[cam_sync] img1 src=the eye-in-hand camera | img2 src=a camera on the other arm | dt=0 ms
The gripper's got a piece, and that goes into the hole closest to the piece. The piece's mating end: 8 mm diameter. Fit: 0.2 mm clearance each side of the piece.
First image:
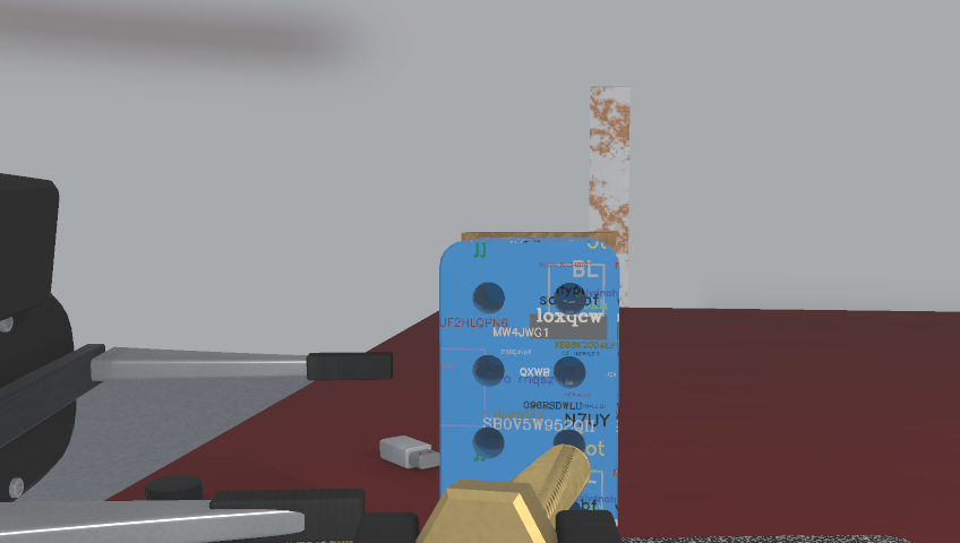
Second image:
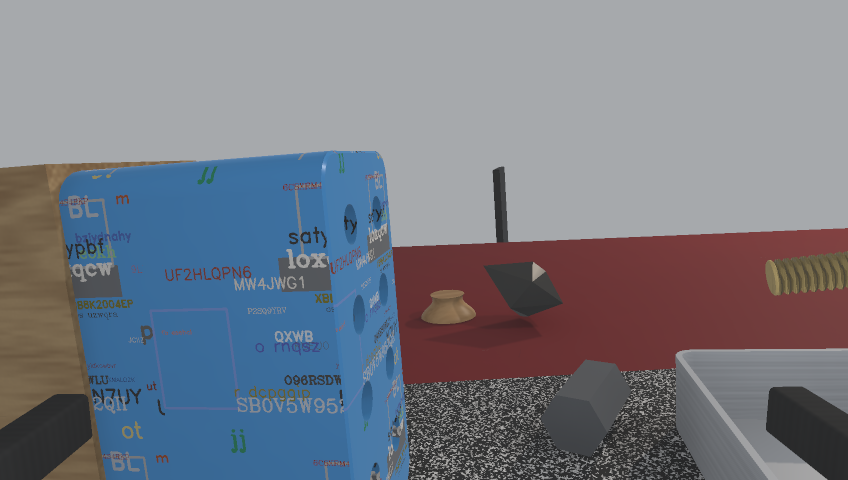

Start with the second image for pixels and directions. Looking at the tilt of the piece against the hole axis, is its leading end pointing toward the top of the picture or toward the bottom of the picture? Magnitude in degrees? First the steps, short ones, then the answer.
Leading end at (770, 277)
10 mm back along its center line: (825, 272)
If it were straight, that would be at (822, 276)
The difference has a component of 4.0 px toward the top of the picture
At about 4.76 px/mm, that's 4.0 / 4.76 = 0.8 mm
Its back end leans asin(0.8 / 10) = 5° that way, so its leading end points toward the bottom of the picture
Answer: down, 5°
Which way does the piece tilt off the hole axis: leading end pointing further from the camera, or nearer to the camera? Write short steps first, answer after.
If it were straight, the piece would be seen about 112° from end-on
It's seen about 102° from end-on
Its back end leans 112 - 102 = 10° nearer to the camera, so its leading end points further from the camera
Answer: further
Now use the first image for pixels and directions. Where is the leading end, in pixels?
(566, 469)
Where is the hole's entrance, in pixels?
(569, 372)
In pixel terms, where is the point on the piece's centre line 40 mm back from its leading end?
(510, 527)
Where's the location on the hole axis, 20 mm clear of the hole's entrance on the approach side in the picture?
(569, 387)
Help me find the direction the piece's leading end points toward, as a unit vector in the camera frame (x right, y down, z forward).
[0.25, 0.07, 0.97]
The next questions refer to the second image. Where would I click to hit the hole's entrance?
(383, 289)
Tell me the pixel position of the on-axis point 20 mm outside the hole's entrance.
(464, 287)
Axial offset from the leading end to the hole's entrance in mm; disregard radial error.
86.3 mm
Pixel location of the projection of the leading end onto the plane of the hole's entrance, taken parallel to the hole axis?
(383, 289)
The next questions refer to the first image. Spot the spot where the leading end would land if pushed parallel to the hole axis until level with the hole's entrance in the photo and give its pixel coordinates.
(569, 372)
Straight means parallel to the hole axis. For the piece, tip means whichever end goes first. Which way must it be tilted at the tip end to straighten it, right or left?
left
